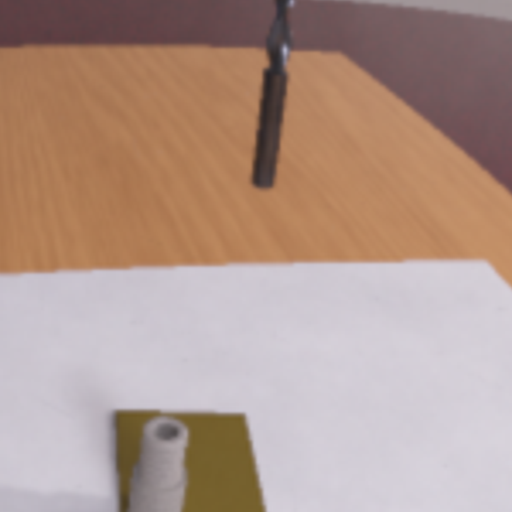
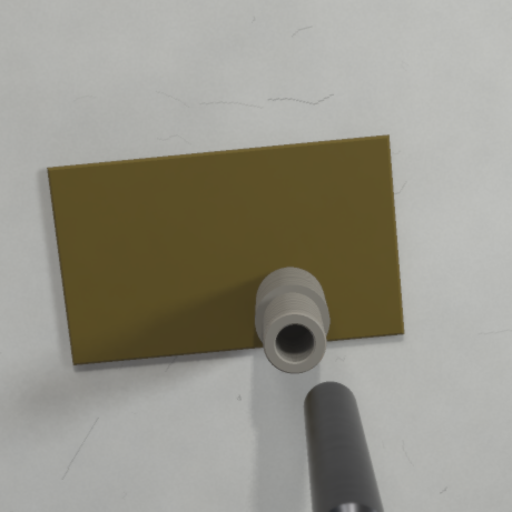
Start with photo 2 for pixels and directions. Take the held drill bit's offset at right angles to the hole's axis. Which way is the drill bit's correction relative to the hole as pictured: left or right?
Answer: Left

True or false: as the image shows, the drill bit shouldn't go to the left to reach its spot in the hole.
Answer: False

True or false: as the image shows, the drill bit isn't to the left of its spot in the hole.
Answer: True

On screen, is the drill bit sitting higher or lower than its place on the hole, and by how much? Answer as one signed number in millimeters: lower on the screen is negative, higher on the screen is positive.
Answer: +18.4 mm

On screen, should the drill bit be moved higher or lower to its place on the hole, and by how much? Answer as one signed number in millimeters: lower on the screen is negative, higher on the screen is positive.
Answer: -18.4 mm

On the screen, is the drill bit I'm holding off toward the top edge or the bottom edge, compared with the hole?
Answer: top
